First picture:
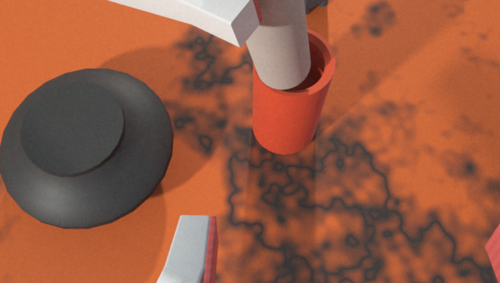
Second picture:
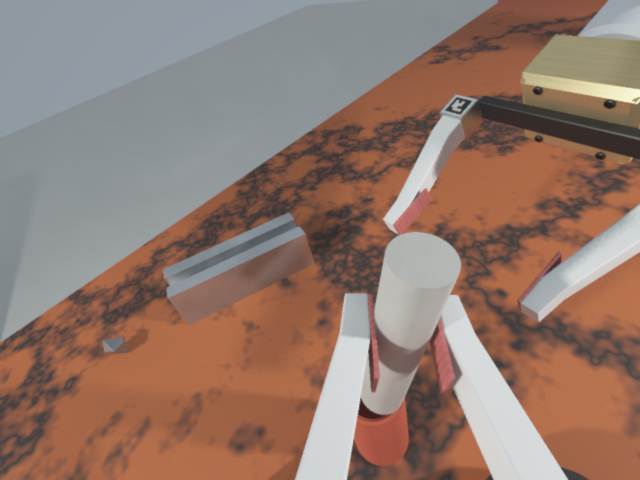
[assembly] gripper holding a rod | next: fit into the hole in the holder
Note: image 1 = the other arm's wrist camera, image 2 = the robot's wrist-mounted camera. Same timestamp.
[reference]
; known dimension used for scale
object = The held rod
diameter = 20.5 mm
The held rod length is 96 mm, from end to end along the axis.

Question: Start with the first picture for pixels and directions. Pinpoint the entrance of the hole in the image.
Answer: (294, 60)
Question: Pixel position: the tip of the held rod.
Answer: (283, 64)
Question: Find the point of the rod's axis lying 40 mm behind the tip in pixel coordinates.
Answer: (269, 5)
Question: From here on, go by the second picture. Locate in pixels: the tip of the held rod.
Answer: (381, 391)
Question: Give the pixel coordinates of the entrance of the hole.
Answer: (370, 391)
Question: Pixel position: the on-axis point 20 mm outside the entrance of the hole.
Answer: (366, 371)
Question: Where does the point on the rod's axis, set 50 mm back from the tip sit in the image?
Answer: (397, 339)
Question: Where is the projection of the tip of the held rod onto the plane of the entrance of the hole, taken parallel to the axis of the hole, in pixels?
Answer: (381, 393)
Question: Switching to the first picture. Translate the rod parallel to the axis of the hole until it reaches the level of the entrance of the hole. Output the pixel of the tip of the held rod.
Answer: (282, 67)
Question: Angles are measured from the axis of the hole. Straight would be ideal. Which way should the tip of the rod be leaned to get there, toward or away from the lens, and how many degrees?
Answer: Toward the lens, 8°
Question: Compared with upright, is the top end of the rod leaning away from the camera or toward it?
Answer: toward
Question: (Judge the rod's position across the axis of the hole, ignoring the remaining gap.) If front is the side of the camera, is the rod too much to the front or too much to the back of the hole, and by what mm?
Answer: Too much to the front, 3.7 mm.
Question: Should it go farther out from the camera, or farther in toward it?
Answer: Farther out from the camera, 3.7 mm.
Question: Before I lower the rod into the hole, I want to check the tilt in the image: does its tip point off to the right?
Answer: Yes
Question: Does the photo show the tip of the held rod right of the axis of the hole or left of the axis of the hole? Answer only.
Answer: Left
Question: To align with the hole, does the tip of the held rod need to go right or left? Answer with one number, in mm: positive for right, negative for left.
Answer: +3.9
